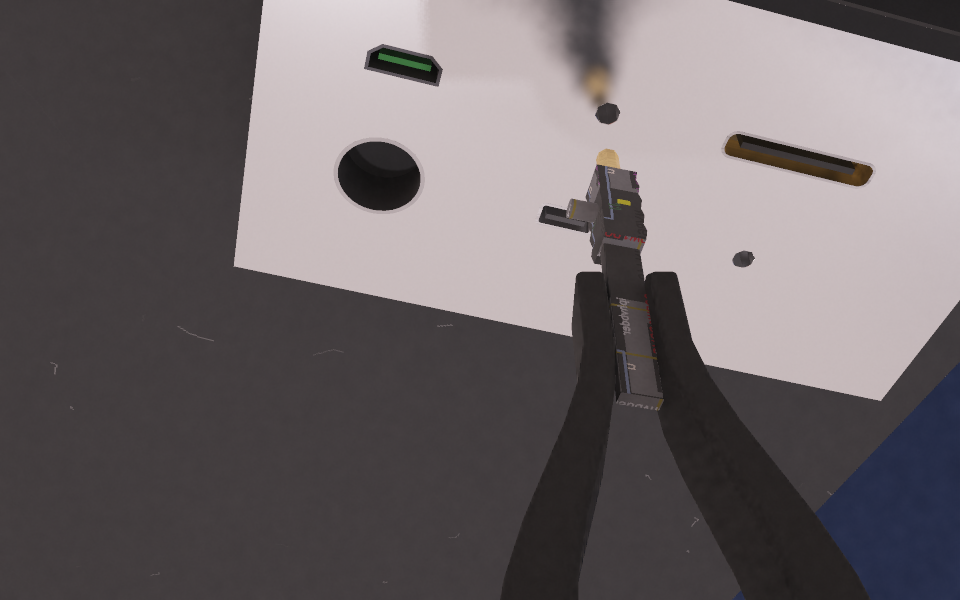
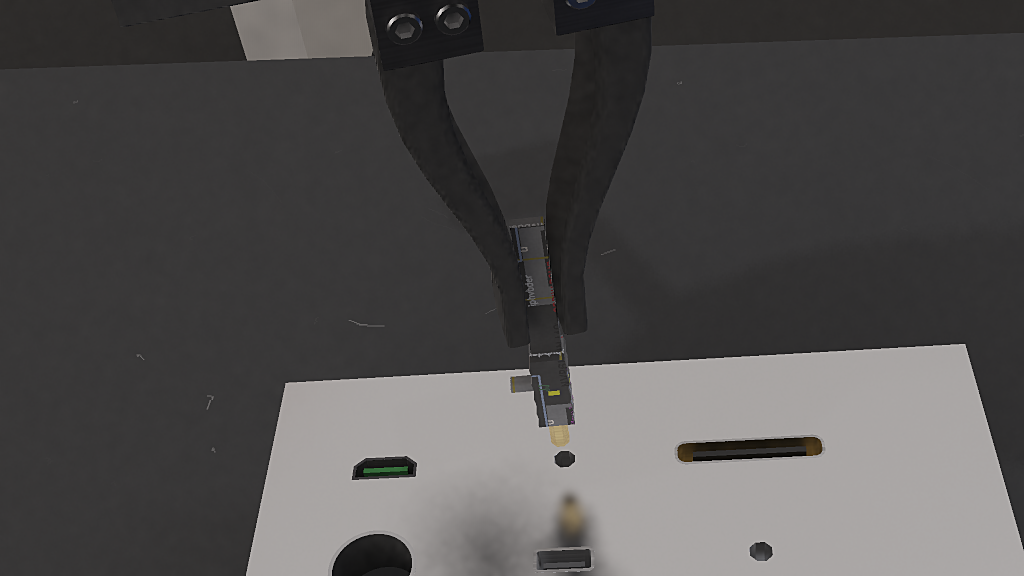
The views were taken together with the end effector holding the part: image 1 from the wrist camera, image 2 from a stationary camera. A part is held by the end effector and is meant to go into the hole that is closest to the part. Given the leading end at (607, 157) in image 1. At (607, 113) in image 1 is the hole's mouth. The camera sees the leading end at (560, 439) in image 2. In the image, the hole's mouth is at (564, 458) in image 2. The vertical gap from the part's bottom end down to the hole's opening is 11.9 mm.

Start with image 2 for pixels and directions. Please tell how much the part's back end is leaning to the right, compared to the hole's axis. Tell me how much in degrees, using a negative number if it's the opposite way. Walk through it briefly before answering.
Leading end at (560, 439)
50 mm back along its center line: (537, 290)
If it were straight, that would be at (537, 290)
The difference has a component of 0.0 px to the right
At about 4.73 px/mm, that's 0.0 / 4.73 = 0.0 mm
Its back end leans asin(0.0 / 50) = 0° that way
Answer: 0
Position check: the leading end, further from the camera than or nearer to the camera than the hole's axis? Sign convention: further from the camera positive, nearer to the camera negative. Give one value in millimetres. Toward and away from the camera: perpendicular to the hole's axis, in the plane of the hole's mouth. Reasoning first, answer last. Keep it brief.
Image 2: leading end at (560, 439), hole at (564, 458)
Image 1: leading end at (607, 157), hole at (607, 113)
Let g be the gap along the axis, d the offset away from image 2's camera, and s the offset to the right in image 2
s ≈ -0.3 mm
In image 2 it looks 4.6 mm out along the axis: 0.62 g + 0.78 d = 4.6
In image 1 it looks 8.9 mm out along the axis: 0.51 g - 0.81 d + 0.28 s = 8.9
Solving: g = 11.9 mm, d = -3.6 mm
Answer: -3.6
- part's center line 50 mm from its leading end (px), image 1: (628, 317)
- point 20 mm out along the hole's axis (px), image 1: (615, 164)
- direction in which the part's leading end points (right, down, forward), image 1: [0.03, -0.66, 0.75]
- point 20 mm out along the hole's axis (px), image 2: (556, 406)
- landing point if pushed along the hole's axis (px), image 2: (565, 470)
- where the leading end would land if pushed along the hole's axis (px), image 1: (603, 128)
